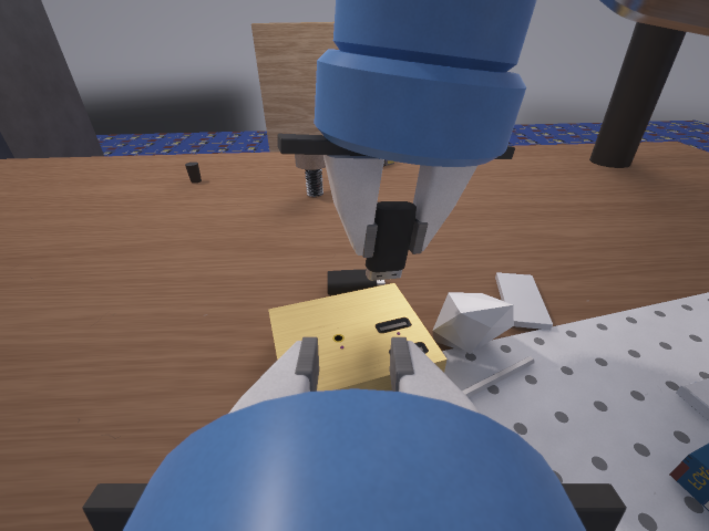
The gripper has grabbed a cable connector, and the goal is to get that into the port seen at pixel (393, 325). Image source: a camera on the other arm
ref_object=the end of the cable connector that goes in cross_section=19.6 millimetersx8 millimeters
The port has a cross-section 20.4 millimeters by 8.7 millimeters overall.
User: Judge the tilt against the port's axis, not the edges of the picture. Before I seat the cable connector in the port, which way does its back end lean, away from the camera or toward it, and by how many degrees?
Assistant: Away from the camera, by 2.9 degrees.

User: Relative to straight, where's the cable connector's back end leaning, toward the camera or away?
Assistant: It's leaning away from the camera.

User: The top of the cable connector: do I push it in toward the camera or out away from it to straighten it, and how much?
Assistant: In toward the camera, 2.9 degrees

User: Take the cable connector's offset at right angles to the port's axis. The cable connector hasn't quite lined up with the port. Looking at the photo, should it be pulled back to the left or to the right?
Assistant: It should be pulled back to the right.

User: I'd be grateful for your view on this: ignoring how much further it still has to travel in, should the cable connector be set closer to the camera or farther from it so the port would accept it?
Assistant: closer

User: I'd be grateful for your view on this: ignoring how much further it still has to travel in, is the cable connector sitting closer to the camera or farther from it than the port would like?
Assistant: farther

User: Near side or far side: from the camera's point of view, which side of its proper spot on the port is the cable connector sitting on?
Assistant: Far side

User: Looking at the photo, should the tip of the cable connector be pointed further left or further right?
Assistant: It should be pointed further right.

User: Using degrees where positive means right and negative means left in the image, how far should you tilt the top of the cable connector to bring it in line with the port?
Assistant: -6.7°
